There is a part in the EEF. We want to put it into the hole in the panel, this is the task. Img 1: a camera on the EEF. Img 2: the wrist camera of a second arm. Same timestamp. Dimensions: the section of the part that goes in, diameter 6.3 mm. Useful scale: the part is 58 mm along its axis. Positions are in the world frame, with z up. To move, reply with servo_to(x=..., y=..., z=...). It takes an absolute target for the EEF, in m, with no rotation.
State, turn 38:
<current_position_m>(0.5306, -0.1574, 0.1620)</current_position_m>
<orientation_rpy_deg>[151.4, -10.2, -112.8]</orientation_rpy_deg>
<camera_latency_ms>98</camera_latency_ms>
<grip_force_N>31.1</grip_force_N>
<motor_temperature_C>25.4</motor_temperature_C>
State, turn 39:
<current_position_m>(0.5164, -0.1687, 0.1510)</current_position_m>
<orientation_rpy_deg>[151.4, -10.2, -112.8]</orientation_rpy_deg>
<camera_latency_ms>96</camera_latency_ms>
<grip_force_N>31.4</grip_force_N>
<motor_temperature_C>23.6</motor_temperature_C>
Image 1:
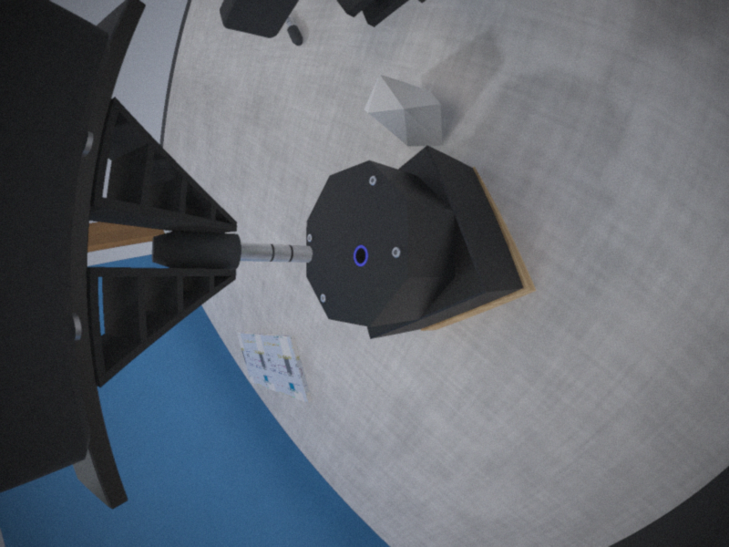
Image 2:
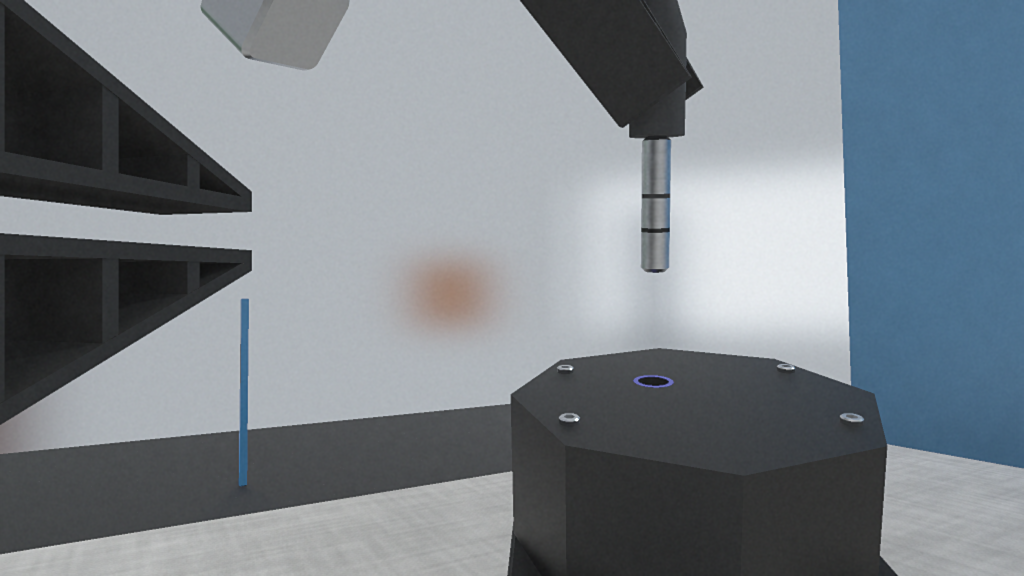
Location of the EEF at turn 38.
(0.5306, -0.1574, 0.1620)
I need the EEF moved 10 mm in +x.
servo_to(x=0.5264, y=-0.1687, z=0.1510)
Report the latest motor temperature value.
23.6 C
